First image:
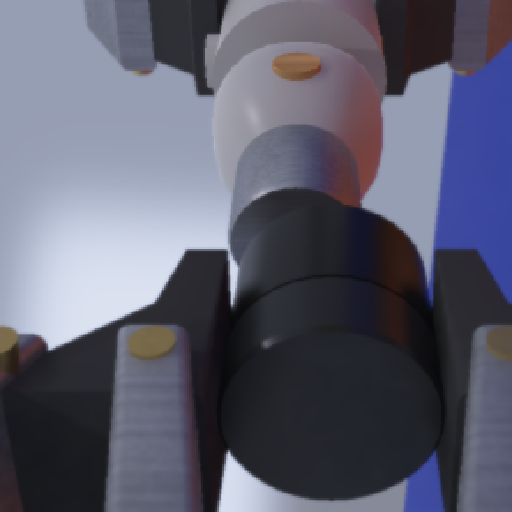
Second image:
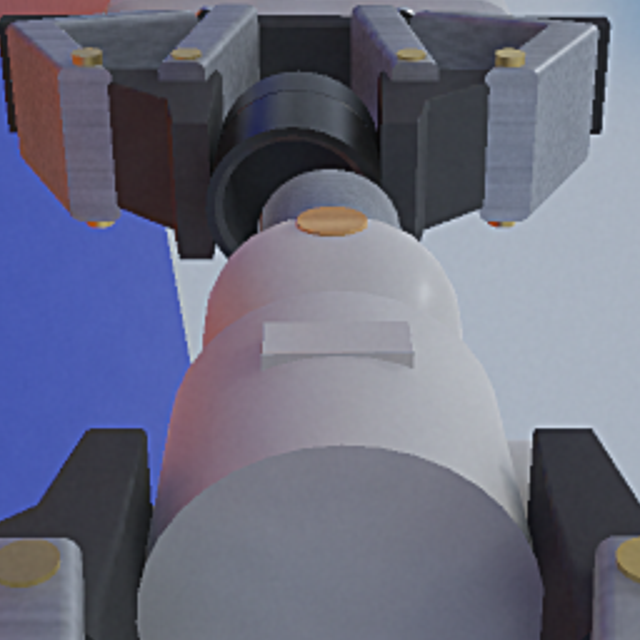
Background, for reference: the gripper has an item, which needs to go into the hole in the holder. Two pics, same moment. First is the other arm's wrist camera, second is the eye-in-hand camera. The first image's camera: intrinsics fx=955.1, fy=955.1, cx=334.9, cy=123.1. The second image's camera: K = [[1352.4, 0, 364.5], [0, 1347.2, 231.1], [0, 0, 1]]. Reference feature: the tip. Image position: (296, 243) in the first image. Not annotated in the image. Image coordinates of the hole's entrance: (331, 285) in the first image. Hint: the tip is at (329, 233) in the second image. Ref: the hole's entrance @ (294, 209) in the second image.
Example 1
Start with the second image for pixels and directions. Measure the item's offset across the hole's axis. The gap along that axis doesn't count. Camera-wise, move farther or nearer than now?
Farther
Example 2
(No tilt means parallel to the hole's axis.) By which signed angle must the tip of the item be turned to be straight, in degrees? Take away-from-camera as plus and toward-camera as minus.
-2°
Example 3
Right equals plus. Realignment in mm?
-4.8 mm
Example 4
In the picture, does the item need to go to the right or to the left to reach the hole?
It needs to go to the left.
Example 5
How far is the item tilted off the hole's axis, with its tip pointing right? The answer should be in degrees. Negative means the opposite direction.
-1
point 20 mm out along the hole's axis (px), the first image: (332, 205)
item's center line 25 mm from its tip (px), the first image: (298, 152)
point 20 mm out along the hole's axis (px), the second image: (288, 275)
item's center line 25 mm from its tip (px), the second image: (331, 319)
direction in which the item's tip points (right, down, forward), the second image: [-0.04, -0.39, 0.92]
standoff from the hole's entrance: 8.9 mm
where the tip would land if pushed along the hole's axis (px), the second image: (329, 206)
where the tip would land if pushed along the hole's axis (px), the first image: (293, 281)
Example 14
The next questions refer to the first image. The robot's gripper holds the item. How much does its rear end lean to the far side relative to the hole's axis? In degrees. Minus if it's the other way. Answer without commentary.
-2
